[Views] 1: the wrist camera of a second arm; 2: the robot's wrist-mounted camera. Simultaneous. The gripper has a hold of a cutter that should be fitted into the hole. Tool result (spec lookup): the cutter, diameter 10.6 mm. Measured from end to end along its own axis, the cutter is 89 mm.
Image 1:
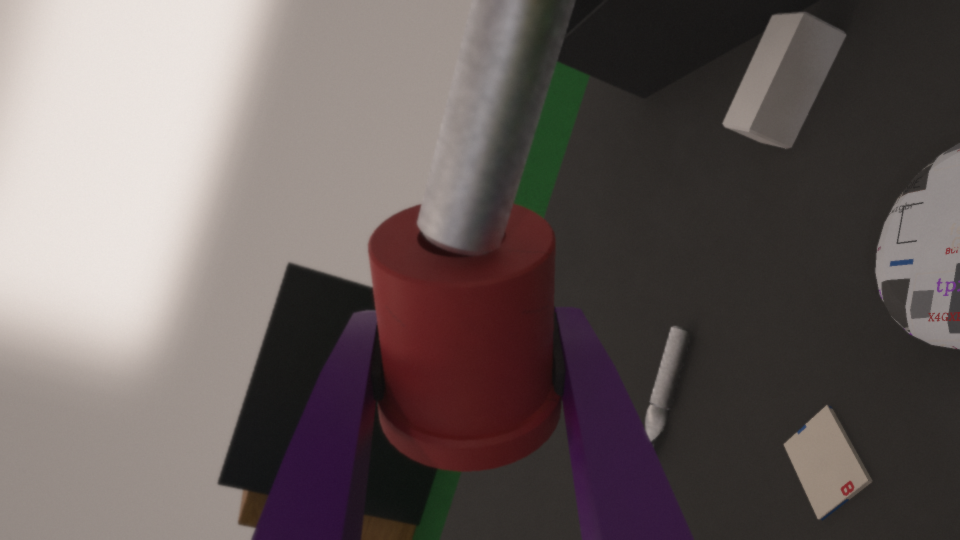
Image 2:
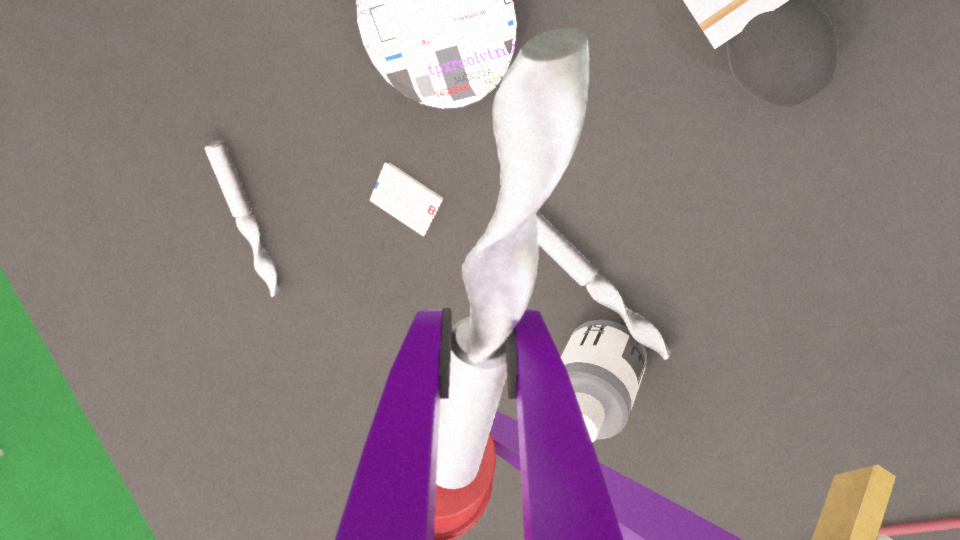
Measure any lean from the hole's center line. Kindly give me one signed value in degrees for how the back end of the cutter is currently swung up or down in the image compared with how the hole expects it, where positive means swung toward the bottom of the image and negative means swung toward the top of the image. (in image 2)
-17°
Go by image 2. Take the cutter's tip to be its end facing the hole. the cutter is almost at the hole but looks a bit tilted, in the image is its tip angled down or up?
its tip is angled down.
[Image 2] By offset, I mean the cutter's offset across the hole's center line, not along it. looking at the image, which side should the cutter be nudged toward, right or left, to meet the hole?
left
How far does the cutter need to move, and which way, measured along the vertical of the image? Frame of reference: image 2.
2.4 mm toward the top
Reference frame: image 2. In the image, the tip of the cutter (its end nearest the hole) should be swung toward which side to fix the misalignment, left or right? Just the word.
right
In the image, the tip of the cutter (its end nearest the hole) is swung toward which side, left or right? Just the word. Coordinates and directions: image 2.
left
